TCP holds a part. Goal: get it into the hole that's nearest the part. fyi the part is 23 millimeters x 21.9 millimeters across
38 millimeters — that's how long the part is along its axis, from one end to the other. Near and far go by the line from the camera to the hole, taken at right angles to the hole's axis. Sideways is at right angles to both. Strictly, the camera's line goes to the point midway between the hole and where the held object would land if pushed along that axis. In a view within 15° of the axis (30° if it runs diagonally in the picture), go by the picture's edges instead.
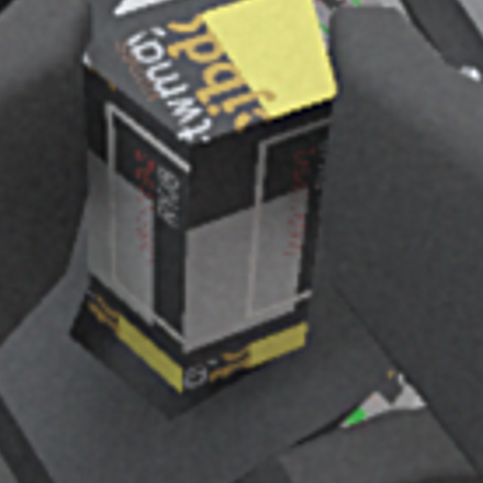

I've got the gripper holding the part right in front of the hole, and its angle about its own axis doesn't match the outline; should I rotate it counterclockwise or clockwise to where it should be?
Rotate it 10° counterclockwise.
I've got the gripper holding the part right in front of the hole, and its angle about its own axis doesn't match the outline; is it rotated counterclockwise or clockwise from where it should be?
It's rotated 10° clockwise from where it should be.
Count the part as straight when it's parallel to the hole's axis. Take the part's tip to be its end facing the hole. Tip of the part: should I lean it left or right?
Left.
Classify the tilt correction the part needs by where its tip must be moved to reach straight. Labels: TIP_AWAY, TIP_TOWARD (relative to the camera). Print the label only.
TIP_AWAY
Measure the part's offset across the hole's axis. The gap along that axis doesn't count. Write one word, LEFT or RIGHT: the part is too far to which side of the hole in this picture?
RIGHT
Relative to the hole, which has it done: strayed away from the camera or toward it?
away
